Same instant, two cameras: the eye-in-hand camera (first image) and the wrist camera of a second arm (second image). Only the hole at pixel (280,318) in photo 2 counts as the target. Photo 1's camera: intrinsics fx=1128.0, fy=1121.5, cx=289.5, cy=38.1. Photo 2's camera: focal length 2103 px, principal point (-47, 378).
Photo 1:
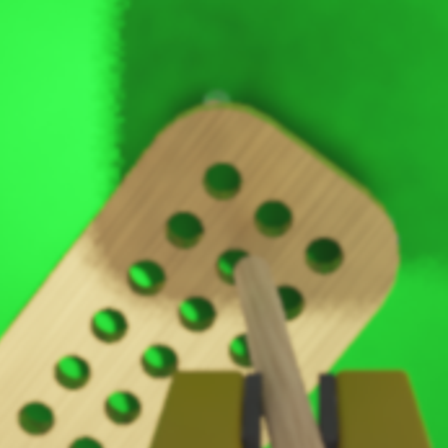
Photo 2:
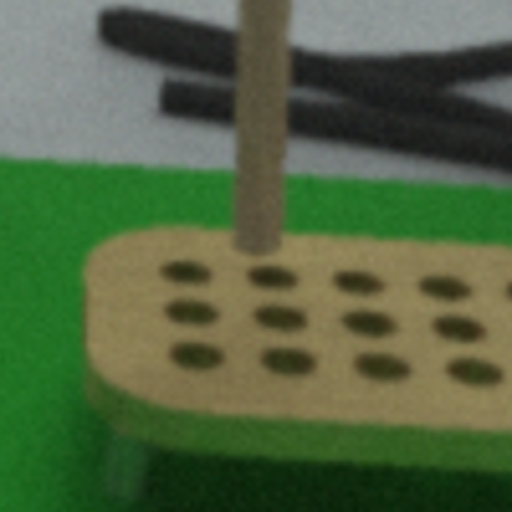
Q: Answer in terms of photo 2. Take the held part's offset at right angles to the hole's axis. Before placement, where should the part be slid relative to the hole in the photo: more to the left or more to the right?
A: It should be slid more to the right.

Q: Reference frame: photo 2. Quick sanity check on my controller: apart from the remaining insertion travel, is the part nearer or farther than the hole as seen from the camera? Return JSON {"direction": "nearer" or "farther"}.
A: {"direction": "farther"}

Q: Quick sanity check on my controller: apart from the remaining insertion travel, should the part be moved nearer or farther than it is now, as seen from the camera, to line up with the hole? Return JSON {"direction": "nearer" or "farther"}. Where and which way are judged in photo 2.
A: {"direction": "nearer"}

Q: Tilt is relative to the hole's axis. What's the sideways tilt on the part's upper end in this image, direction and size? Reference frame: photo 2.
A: Left, 5°

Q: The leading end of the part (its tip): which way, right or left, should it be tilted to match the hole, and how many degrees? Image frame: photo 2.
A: Left, 5°

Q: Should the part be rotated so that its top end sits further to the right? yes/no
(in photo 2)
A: yes

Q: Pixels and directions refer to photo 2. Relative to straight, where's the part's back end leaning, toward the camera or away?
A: It's leaning away from the camera.
